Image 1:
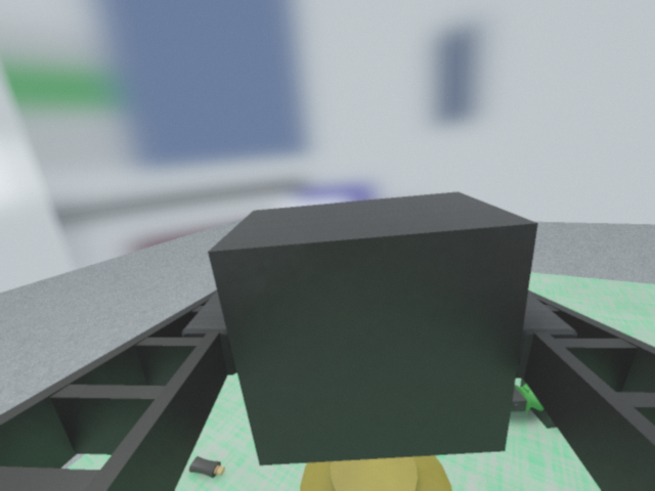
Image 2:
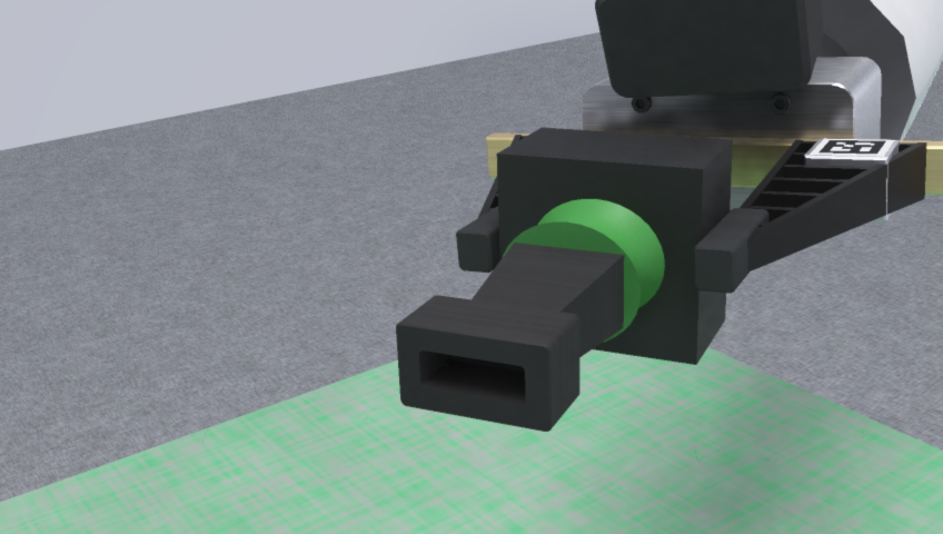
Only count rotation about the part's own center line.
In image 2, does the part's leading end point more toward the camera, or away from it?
toward
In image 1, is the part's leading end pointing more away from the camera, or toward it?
away
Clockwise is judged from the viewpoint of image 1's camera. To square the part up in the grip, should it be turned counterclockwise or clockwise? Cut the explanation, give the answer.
clockwise
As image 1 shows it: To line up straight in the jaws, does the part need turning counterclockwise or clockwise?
clockwise
